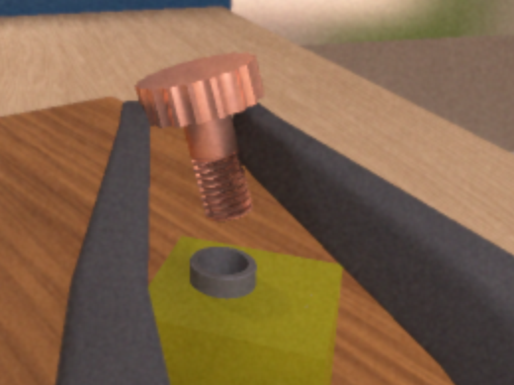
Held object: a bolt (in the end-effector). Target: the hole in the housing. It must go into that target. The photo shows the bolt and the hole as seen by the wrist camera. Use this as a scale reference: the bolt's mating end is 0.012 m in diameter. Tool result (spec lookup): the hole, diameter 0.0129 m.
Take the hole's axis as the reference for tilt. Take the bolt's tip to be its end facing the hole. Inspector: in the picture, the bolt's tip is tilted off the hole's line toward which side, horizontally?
Right

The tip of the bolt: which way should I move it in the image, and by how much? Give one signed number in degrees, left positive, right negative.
14.9°

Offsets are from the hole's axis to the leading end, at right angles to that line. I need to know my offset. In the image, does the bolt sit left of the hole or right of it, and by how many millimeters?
Right of it, 1.0 mm

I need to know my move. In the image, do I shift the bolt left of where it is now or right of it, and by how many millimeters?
Left of it, 1.0 mm

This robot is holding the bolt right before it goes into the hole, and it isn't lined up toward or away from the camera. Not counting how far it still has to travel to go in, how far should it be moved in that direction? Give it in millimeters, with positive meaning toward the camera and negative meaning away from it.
-3.3 mm

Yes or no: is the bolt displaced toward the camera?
Yes

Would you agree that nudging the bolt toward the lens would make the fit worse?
Yes
